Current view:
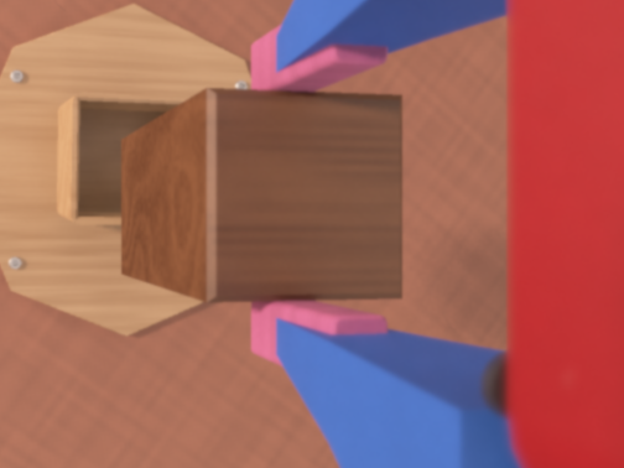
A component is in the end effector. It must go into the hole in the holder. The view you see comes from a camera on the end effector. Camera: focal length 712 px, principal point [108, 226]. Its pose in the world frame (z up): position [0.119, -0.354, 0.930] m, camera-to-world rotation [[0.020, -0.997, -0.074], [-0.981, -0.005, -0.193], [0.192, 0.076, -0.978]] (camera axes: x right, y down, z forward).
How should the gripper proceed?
Tilt the component's rear end 4° down in the image, pivoting on its tip. Move the component 5.6 mm left and 13.2 mm up in the image. Then push it straight in.
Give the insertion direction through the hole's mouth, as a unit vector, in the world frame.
[0.00, 0.00, -1.00]
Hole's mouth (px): [136, 160]
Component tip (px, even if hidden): [184, 207]
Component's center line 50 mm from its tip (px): [256, 200]
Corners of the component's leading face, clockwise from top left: [124, 144], [243, 147], [243, 268], [124, 269]
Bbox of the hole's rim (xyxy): [78, 100, 192, 217]
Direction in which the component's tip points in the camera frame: [-0.18, 0.00, 0.98]
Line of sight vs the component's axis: 17°
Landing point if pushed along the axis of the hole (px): [153, 202]
